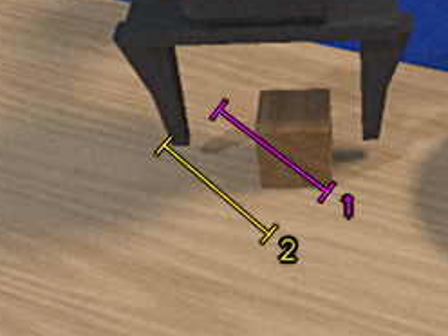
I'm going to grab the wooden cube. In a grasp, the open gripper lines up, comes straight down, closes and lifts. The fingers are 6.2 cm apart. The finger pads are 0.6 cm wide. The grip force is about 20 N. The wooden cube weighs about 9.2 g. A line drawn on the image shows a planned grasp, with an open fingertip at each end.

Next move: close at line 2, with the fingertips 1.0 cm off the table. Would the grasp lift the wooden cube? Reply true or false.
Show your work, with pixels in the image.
Open fingertips: (164, 145) and (269, 234)
Way in: clear.
Between the pads: nothing. They close 1.5 cm to the side of it.
Answer: false
